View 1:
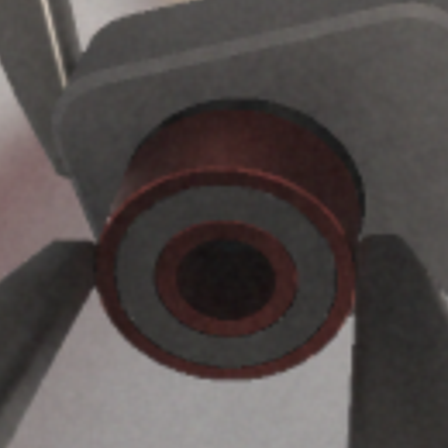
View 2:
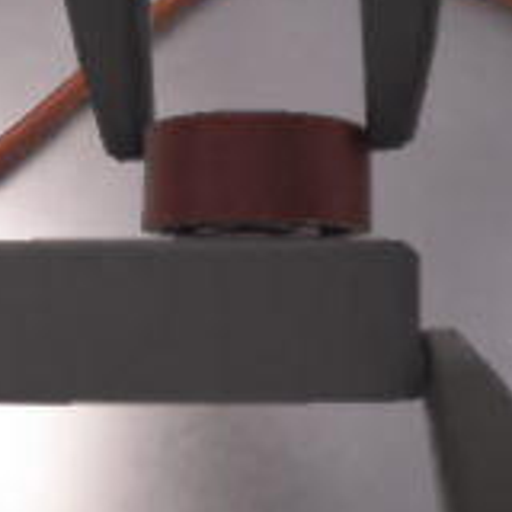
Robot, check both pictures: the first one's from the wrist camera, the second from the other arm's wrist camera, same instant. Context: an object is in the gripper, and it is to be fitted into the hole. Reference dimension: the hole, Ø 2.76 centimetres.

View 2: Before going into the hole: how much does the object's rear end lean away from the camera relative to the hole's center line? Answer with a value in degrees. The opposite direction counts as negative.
0

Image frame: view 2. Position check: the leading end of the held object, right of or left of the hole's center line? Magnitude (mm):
Right, 0.2 mm

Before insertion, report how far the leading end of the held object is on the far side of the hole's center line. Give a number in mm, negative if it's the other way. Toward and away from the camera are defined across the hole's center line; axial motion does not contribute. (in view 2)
-0.3
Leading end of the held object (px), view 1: (239, 215)
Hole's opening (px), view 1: (244, 204)
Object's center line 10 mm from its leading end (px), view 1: (228, 269)
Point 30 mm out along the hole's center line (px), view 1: (207, 390)
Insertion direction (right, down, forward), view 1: [-0.04, -0.40, 0.92]
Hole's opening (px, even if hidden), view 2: (256, 252)
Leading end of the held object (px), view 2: (258, 231)
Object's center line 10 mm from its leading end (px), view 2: (259, 147)
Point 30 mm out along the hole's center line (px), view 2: (260, 7)
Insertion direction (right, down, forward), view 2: [0.01, 0.98, -0.22]
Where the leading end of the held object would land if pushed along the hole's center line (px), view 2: (257, 252)
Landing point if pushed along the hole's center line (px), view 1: (241, 203)
